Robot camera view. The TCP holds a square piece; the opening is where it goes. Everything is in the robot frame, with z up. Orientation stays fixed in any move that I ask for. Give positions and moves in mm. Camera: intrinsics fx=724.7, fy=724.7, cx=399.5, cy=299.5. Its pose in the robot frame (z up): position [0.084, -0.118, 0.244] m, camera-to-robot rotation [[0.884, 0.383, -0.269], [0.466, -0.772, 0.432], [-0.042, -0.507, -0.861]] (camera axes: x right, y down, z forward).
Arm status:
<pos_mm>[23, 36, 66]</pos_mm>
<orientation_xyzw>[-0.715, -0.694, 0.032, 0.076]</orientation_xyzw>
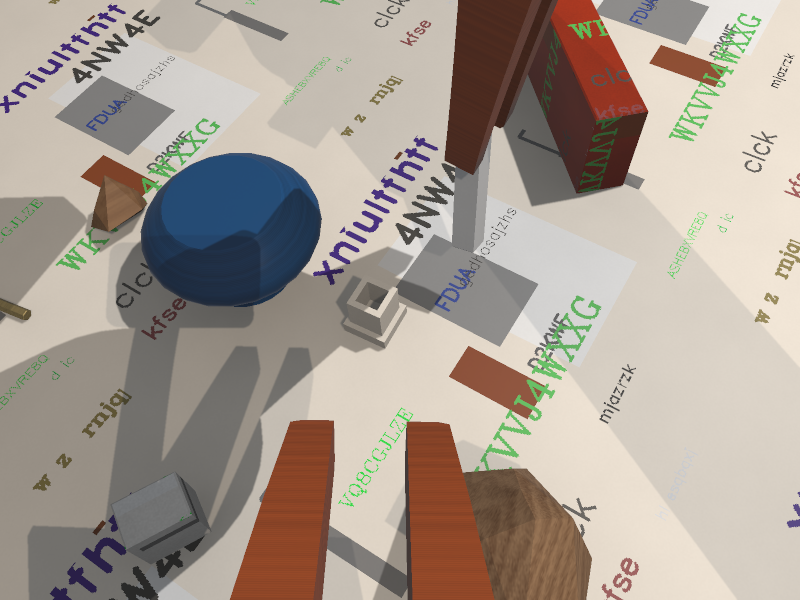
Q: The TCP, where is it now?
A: [23, 36, 66]

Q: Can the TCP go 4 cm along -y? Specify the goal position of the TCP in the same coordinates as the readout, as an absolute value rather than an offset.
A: [23, -4, 66]
